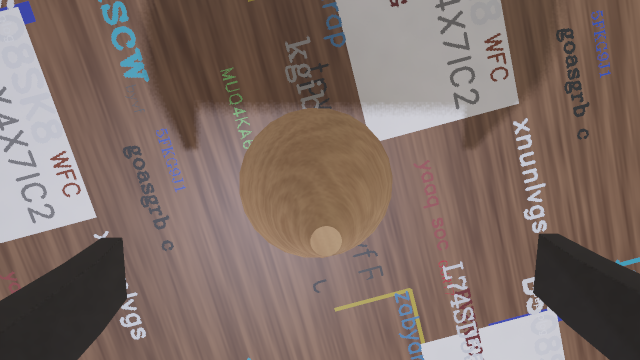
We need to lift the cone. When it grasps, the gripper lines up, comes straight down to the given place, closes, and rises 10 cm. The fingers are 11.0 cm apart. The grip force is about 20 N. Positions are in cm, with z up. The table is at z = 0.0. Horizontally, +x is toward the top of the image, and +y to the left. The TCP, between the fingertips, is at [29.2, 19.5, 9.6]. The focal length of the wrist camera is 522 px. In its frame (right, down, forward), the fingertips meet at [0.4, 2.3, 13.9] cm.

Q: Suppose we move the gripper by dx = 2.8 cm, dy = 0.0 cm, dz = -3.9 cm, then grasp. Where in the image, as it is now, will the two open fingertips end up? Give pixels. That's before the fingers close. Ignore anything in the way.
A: [158, 142] and [491, 142]

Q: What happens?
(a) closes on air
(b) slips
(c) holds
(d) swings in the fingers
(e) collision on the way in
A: a

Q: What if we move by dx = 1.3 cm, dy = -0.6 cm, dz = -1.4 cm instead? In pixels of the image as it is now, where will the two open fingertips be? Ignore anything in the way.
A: [159, 207] and [539, 205]

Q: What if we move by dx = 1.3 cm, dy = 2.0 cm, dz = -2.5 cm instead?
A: [82, 198] and [441, 196]

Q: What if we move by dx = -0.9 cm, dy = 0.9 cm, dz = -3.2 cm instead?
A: [130, 260] and [464, 256]

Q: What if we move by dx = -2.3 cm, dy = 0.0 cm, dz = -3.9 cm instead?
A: [166, 289] and [480, 285]

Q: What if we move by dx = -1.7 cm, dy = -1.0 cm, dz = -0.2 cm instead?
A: [169, 325] and [562, 318]
